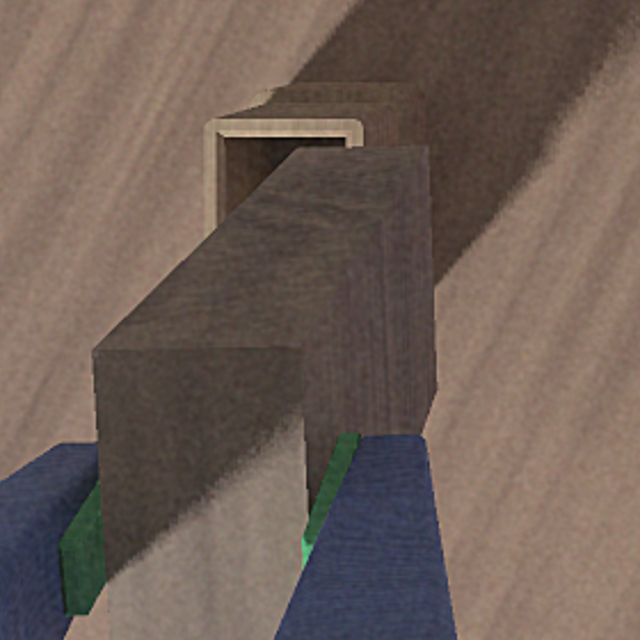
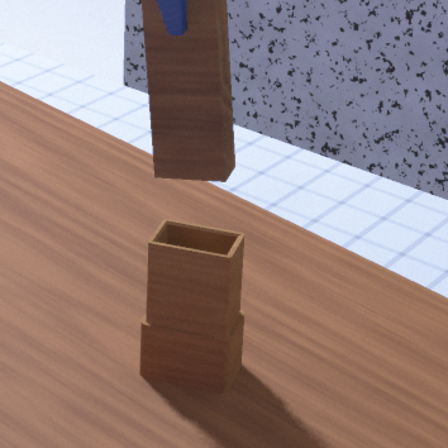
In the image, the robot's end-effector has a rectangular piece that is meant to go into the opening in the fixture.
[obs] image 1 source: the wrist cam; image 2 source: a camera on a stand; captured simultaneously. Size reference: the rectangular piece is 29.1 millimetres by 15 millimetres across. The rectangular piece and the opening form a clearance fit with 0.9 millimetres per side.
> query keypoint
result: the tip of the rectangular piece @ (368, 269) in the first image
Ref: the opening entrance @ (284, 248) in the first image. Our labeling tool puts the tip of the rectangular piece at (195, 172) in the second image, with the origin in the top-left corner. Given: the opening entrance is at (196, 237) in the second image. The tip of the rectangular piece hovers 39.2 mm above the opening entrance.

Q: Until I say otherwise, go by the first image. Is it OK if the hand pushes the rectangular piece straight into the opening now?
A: No. Swing the rectangular piece's rear end 6° up in the image, pivoting on its tip. Move the rectangular piece 17.0 mm left and 3.1 mm down in the image. Then slide it straight in.
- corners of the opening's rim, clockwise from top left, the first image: (222, 137), (344, 137), (345, 359), (224, 359)
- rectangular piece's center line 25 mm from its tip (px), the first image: (329, 334)
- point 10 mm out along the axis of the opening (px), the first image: (270, 259)
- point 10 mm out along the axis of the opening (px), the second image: (197, 216)
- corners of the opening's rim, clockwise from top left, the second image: (168, 222), (237, 235), (226, 254), (155, 240)
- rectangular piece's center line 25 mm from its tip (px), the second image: (191, 113)
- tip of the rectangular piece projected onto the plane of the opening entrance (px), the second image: (191, 258)
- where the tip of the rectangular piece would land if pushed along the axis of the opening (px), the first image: (407, 226)

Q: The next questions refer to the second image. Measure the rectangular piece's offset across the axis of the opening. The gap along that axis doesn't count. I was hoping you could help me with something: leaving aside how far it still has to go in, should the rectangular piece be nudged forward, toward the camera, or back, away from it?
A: back

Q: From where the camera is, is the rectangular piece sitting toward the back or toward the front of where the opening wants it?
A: front
